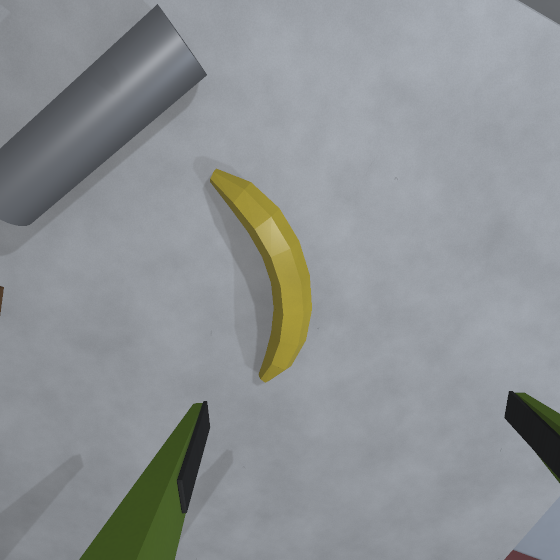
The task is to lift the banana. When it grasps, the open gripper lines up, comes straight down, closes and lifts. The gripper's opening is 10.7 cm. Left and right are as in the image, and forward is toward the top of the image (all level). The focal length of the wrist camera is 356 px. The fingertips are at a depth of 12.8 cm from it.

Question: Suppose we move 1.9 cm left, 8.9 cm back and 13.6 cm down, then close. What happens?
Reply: The fingers miss it, and close on air.
